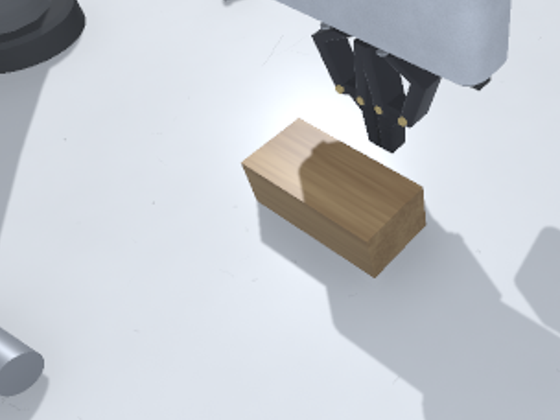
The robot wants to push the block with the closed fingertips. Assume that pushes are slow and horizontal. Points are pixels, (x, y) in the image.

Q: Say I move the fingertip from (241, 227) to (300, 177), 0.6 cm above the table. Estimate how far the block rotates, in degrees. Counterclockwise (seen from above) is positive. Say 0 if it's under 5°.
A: -31
